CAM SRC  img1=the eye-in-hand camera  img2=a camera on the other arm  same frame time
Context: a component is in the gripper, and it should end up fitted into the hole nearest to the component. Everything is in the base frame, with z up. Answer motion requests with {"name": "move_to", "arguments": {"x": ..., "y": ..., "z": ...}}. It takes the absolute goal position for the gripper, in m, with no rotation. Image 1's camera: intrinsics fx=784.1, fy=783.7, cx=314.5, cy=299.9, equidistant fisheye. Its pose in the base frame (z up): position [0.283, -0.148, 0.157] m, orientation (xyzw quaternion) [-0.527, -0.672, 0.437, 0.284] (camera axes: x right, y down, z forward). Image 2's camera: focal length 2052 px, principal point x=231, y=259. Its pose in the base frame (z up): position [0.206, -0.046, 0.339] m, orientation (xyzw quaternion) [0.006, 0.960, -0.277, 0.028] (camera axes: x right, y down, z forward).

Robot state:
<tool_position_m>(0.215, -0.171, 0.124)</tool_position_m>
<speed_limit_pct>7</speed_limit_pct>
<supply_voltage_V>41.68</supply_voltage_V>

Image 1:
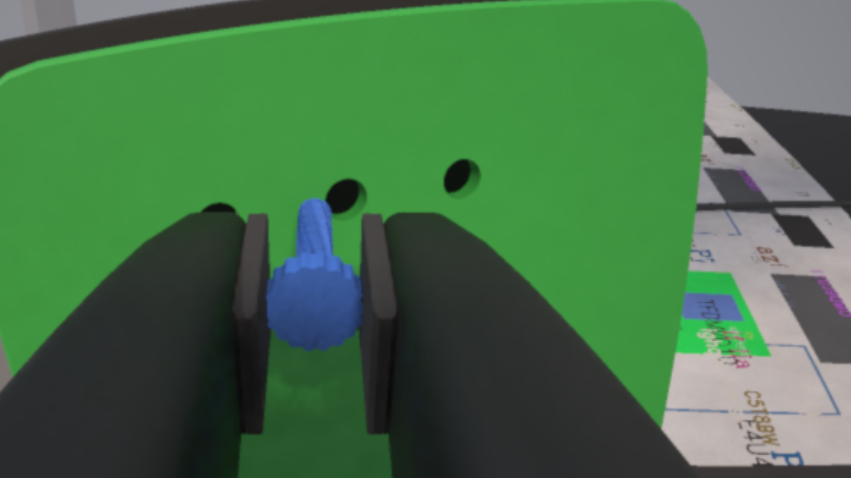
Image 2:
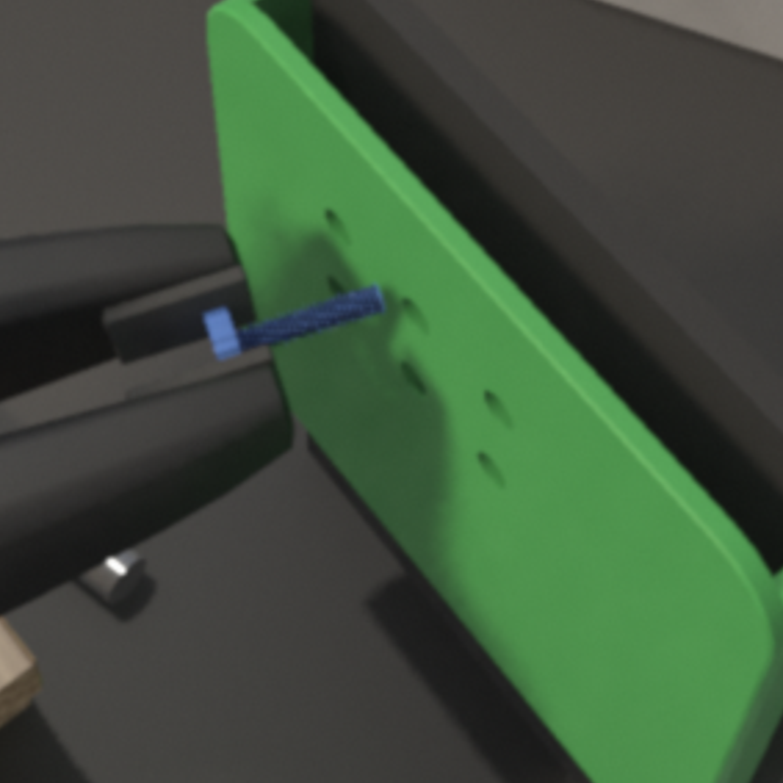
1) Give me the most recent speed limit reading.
7%
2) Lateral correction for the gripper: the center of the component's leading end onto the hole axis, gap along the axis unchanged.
{"name": "move_to", "arguments": {"x": 0.212, "y": -0.167, "z": 0.124}}
